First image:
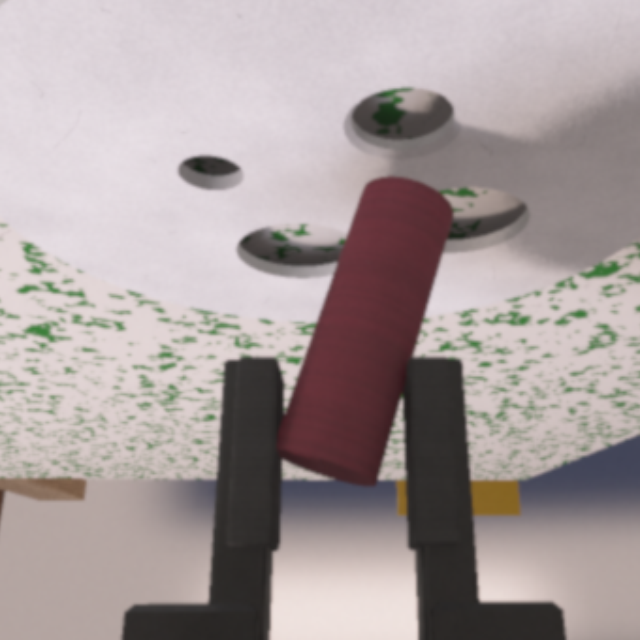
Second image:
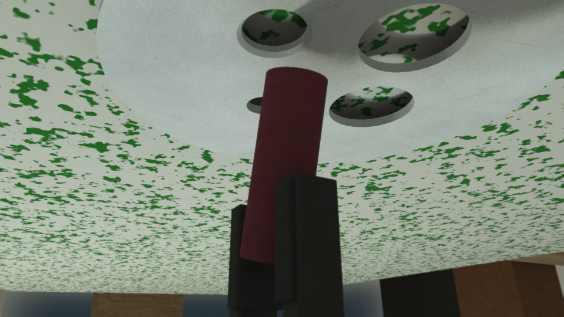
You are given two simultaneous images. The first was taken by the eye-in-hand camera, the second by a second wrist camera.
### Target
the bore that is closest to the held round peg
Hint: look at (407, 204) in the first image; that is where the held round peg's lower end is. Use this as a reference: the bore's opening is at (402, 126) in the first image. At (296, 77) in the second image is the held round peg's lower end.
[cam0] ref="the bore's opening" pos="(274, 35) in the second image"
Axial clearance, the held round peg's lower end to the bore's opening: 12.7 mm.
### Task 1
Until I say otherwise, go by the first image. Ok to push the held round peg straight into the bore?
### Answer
No. Tilt the held round peg's tail end 17° right and 3° away from the camera, pivoting on its tip. Move the held round peg 6.2 mm towards the camera. Then guide it straight in.
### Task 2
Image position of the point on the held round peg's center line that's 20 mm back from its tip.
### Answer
(376, 301)
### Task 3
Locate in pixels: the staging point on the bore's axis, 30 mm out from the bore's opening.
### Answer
(409, 278)
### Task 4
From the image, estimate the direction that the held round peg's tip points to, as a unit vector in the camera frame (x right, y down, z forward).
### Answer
[0.30, -0.88, 0.36]
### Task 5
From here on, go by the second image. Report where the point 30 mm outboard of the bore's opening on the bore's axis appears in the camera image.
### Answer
(277, 131)
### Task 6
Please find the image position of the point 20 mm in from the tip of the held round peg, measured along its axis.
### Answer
(287, 148)
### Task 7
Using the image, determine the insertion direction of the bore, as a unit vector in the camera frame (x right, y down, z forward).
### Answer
[-0.03, -0.93, 0.37]
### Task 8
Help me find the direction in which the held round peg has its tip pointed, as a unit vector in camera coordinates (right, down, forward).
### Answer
[0.13, -0.98, 0.12]
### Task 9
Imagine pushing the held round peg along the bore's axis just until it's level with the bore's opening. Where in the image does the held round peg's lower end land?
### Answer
(294, 40)
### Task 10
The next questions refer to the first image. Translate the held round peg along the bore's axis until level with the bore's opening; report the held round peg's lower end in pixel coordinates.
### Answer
(405, 145)
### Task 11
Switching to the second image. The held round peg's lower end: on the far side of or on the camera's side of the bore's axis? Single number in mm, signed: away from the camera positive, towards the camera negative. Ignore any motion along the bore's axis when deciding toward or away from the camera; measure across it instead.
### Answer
2.4
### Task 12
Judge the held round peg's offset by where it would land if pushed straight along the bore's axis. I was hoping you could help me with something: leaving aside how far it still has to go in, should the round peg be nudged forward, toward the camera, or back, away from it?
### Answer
forward
